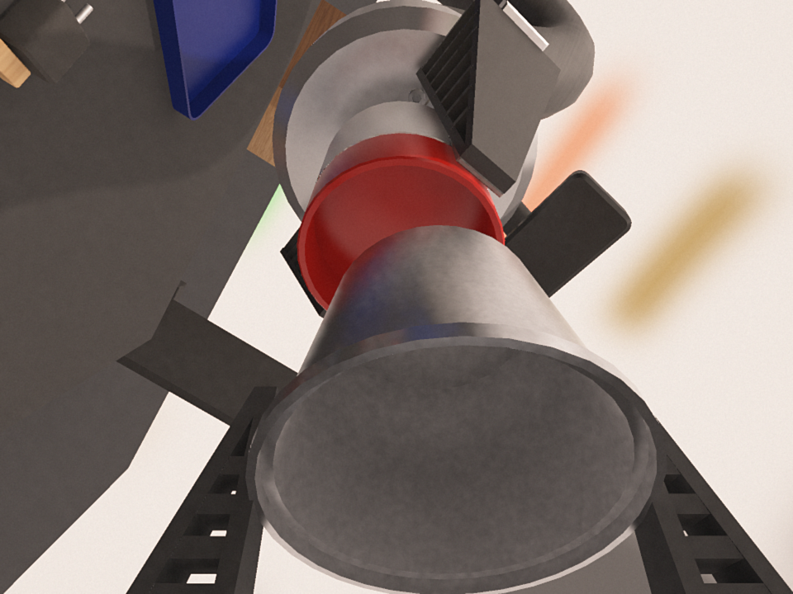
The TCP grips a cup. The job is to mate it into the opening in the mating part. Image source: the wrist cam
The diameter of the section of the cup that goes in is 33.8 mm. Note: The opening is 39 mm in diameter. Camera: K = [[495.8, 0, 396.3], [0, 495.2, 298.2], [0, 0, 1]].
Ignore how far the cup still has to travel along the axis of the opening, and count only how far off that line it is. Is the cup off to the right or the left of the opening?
It's off to the right.

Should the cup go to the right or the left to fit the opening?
It should go to the left.

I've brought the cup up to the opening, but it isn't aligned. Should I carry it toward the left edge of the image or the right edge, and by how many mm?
The left edge, 6 mm
